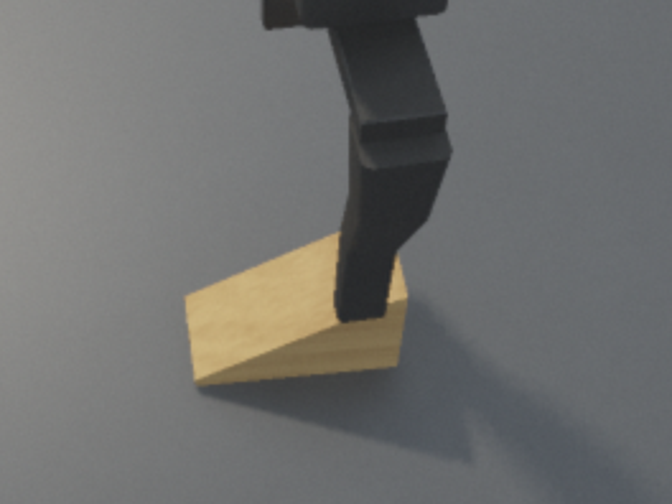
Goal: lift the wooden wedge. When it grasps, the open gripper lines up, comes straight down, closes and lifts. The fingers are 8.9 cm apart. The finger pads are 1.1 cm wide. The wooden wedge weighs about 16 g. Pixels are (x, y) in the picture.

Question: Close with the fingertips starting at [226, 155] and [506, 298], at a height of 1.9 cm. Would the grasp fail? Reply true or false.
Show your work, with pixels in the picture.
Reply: Way in: clear.
The fingers overlap it by 1.2 cm from their tips.
They meet a corner or a slope.
That's too steep for friction to hold.
Answer: true
